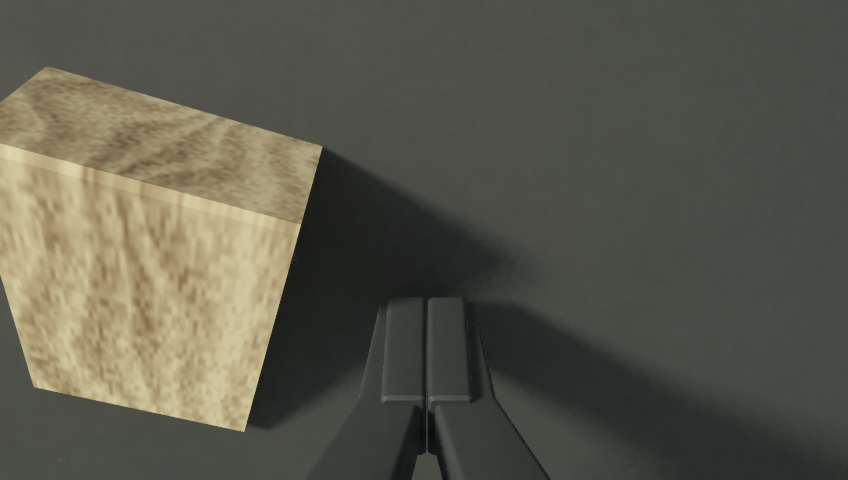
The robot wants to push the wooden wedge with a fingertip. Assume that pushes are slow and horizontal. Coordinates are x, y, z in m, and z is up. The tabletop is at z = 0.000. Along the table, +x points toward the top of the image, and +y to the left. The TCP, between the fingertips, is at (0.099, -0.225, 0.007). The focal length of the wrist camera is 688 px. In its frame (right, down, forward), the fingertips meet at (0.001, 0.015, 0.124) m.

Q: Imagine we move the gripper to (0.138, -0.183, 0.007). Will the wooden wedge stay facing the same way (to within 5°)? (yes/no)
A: no

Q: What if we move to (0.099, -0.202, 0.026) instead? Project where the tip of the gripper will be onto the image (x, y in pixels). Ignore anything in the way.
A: (278, 408)

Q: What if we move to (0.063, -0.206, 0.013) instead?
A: (330, 476)

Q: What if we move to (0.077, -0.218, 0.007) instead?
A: (390, 407)
